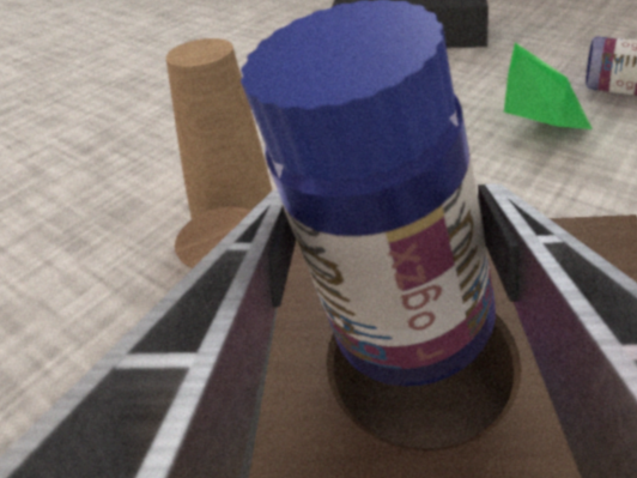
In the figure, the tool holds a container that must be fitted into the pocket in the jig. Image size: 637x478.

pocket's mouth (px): (421, 355)
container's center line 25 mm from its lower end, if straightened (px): (409, 212)
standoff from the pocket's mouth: 5.7 mm
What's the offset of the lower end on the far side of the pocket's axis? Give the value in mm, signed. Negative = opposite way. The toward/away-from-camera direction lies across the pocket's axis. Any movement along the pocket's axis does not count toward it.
4.4
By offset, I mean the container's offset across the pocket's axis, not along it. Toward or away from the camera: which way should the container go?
Toward the camera
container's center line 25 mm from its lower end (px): (388, 222)
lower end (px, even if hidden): (414, 315)
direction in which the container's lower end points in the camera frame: [0.23, 0.83, 0.51]
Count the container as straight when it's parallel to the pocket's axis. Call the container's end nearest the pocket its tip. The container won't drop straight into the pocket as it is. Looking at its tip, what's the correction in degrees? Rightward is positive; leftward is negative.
-8°
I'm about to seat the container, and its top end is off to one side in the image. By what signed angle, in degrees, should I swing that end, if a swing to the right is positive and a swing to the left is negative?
8°
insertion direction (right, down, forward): [0.09, 0.89, 0.46]
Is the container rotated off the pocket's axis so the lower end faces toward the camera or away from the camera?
away
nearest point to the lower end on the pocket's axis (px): (420, 334)
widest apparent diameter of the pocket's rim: 182 px
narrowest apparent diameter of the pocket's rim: 155 px
